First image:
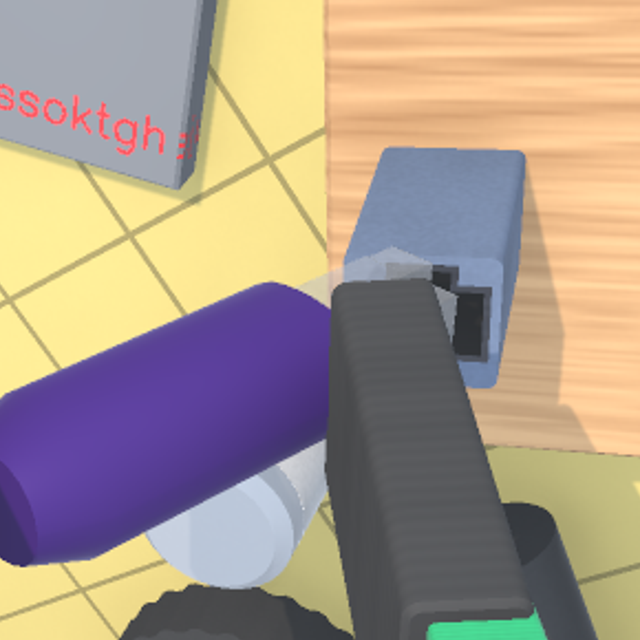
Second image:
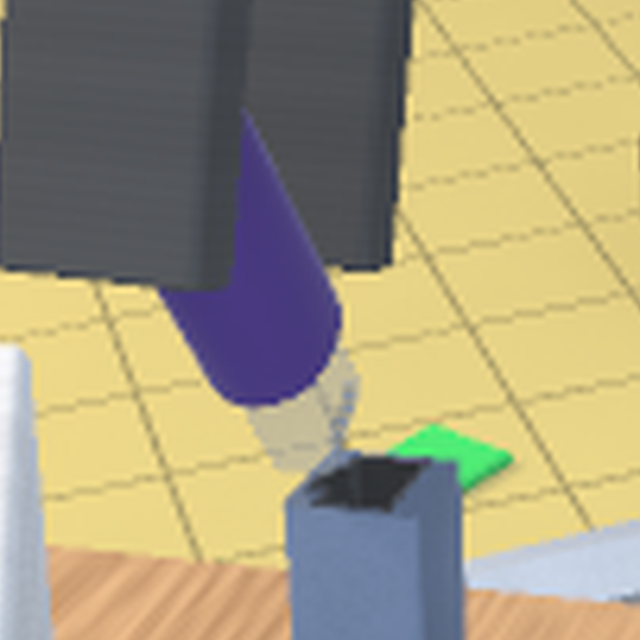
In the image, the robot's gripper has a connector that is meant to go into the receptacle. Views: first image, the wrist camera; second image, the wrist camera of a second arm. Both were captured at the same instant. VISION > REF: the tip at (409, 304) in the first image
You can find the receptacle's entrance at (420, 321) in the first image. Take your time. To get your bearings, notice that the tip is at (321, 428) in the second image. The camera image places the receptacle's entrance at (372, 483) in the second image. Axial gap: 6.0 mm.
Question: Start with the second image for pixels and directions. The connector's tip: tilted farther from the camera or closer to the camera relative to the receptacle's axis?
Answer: farther

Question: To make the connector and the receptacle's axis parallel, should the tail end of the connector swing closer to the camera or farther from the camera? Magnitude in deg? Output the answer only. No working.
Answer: 30° farther

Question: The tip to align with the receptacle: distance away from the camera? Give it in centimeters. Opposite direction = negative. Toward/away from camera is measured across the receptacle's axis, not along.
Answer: -0.2

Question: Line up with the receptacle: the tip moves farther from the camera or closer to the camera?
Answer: closer

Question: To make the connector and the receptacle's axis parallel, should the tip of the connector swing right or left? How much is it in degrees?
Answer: 15° left

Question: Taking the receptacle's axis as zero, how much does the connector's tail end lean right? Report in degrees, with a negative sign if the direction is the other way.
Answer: -15
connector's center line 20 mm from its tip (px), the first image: (263, 374)
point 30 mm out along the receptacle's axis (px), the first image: (374, 493)
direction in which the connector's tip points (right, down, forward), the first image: [0.78, -0.39, 0.50]
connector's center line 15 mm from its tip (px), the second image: (275, 344)
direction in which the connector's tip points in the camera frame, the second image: [0.33, 0.47, 0.82]
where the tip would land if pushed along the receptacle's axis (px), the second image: (324, 480)
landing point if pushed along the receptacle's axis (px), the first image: (417, 275)
